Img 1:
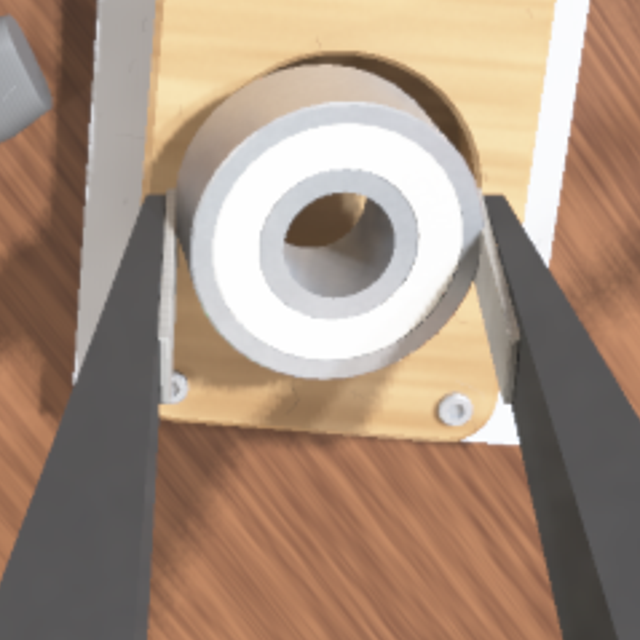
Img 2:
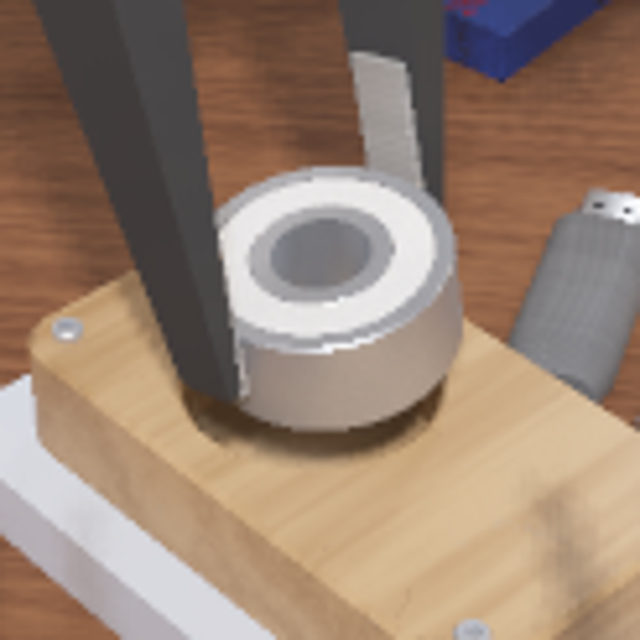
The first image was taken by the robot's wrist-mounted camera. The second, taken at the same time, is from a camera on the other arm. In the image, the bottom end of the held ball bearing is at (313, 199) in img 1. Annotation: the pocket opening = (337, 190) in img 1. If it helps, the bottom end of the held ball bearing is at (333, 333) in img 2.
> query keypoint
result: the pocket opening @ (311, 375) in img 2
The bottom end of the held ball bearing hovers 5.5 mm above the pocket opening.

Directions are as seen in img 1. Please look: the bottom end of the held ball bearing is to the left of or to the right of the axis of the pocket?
left
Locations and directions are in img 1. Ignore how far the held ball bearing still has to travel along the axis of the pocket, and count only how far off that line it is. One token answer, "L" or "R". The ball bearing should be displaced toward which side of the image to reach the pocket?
R
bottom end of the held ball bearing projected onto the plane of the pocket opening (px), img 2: (332, 367)
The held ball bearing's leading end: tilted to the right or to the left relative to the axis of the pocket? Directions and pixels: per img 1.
left
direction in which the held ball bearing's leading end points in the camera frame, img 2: [0.16, 0.75, 0.64]
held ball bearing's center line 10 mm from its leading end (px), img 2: (324, 276)
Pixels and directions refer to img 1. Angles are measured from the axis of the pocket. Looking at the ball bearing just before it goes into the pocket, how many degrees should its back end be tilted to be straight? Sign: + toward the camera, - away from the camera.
+4°
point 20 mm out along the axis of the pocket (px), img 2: (313, 251)
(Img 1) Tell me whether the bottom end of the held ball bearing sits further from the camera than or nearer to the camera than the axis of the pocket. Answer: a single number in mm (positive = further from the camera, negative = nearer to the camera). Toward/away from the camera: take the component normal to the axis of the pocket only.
-1.4
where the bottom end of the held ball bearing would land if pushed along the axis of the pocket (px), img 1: (311, 183)
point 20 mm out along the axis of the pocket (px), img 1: (349, 251)
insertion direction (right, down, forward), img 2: [0.03, 0.81, 0.58]
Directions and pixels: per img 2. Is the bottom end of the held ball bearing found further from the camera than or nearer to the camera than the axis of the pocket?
further
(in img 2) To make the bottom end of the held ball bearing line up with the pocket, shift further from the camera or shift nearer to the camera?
nearer
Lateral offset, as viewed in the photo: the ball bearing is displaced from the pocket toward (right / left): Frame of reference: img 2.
Right
